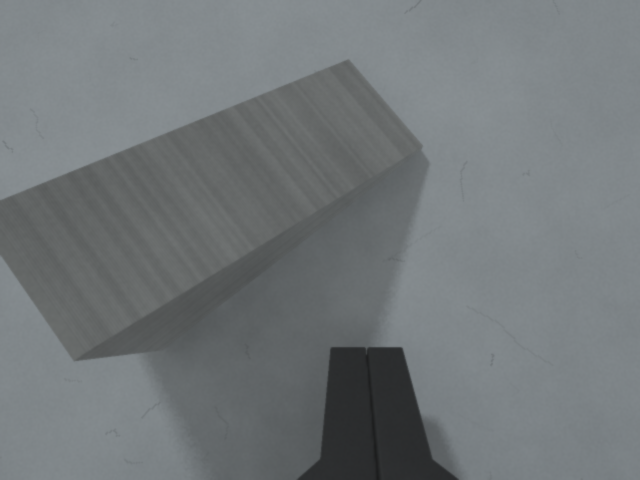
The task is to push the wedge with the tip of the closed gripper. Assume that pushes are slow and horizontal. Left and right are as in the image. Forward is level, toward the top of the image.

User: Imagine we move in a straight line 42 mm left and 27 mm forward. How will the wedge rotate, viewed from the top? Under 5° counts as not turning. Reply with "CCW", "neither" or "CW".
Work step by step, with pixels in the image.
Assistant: The push goes from (365, 371) to (184, 250).
In the image, it goes mostly left.
The center of mass is at (207, 216). Projected to the push's height, it's at (214, 223).
The push's line passes below the center of mass.
Pushing left, below the center of mass, turns it clockwise.
Answer: CW

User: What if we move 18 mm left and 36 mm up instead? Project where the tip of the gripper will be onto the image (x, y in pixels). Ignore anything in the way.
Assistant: (270, 388)

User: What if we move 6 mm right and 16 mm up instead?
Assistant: (400, 377)
